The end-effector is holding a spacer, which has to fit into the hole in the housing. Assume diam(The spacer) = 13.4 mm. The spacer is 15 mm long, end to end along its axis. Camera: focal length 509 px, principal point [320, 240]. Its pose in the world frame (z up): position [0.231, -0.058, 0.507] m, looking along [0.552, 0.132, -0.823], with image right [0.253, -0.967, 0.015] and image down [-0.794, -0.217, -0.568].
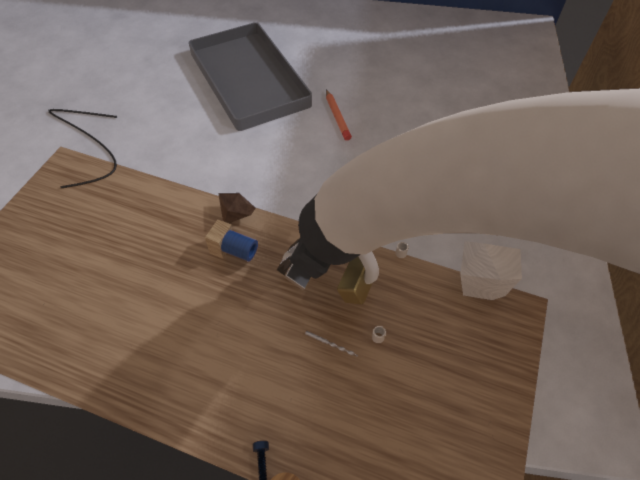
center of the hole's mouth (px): [252, 250]
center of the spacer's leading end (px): [284, 257]
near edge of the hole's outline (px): [250, 250]
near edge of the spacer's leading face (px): [283, 256]
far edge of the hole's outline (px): [254, 251]
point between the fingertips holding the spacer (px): [290, 262]
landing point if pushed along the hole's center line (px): [255, 246]
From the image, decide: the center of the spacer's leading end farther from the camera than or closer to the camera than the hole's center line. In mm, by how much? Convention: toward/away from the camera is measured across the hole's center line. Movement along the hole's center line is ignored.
Hard to tell from this view: somewhere between 9.0 mm closer and 6.0 mm farther. I'd look again from closer, or from another side.
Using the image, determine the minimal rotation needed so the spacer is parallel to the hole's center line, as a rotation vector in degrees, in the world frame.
[0, 0, 0]
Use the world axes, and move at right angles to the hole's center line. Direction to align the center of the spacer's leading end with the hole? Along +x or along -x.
-x
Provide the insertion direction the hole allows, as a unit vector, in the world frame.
[0.16, 0.99, 0.00]
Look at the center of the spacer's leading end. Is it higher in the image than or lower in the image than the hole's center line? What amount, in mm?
higher, 6.4 mm
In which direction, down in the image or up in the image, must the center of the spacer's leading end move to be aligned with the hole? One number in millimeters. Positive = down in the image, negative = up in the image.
6.4
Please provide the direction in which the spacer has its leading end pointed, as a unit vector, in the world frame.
[0.16, 0.99, 0.00]
